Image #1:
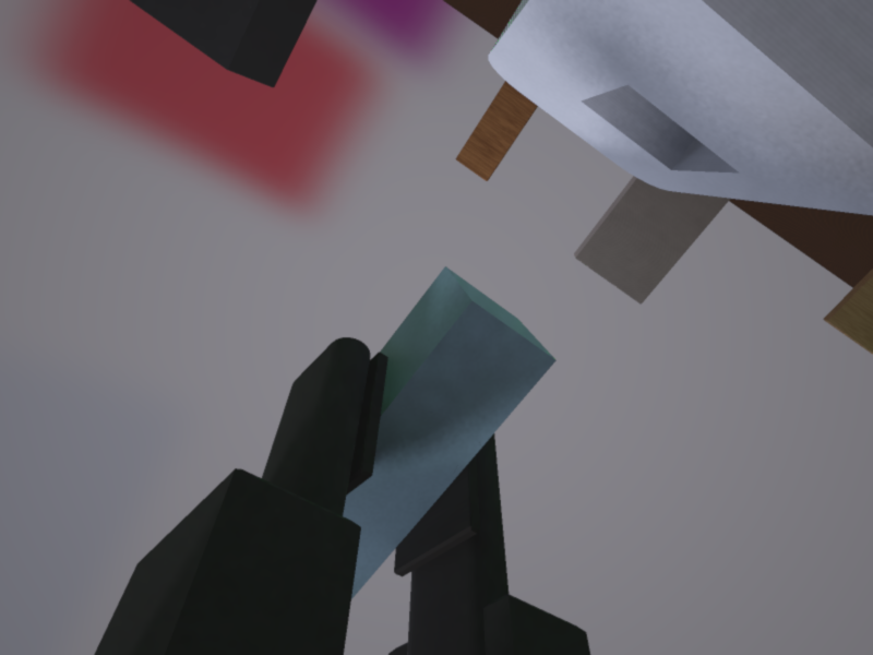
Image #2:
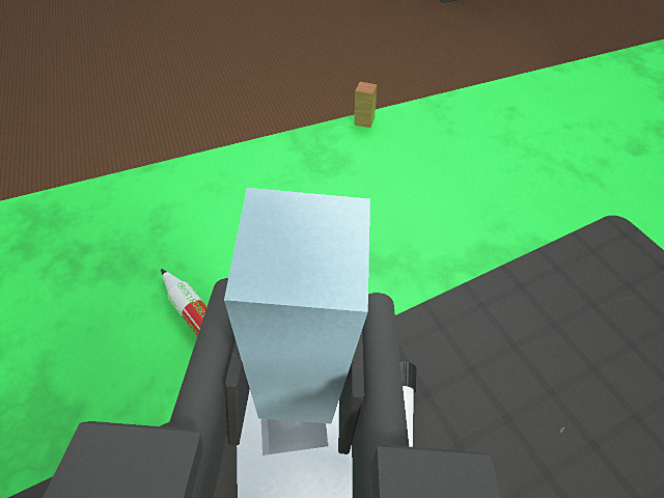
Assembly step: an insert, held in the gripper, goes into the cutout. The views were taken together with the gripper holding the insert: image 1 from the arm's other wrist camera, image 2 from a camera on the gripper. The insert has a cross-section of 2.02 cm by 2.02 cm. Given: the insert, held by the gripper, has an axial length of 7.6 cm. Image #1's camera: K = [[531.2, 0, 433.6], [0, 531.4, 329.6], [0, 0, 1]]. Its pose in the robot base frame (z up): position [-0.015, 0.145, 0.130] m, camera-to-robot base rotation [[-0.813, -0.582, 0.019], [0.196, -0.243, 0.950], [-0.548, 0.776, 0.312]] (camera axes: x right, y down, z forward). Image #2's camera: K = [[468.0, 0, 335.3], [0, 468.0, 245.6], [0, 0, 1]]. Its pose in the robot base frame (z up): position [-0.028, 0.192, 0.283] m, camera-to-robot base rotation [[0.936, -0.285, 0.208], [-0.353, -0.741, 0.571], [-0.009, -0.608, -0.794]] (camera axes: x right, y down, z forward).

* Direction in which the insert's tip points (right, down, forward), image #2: [-0.08, 0.53, 0.84]
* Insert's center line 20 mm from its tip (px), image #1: (433, 390)
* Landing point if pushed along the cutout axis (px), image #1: (634, 117)
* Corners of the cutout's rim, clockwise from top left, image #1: (580, 101), (627, 84), (739, 173), (671, 170)
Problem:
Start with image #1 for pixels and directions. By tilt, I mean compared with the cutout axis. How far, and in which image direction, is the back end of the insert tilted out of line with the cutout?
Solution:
4° to the left
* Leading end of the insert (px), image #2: (298, 384)
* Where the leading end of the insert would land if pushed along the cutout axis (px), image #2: (305, 417)
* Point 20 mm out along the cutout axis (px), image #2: (288, 402)
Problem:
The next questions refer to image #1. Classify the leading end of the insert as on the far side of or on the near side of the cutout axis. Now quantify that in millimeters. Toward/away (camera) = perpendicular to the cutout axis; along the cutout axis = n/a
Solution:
Near side, 2.1 mm
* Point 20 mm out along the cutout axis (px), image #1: (582, 231)
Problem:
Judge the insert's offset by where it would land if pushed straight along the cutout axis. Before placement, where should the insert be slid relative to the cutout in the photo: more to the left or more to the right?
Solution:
It should be slid more to the right.
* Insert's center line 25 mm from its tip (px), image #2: (299, 355)
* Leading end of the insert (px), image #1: (498, 310)
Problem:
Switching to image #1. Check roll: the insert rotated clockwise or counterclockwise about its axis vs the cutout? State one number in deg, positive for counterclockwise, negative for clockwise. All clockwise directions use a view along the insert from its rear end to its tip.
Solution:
-11
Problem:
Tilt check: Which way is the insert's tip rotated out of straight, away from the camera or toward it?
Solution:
The tip is rotated 2° away from the camera.
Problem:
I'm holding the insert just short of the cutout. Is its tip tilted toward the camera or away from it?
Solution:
Away from the camera.
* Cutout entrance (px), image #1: (652, 133)
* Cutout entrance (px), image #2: (293, 416)
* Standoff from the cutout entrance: 40.4 mm
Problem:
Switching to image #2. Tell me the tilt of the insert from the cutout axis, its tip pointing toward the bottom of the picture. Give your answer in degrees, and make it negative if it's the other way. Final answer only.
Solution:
-1
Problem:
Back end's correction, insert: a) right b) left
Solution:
b
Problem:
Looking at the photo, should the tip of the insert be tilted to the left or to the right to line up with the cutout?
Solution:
To the right.
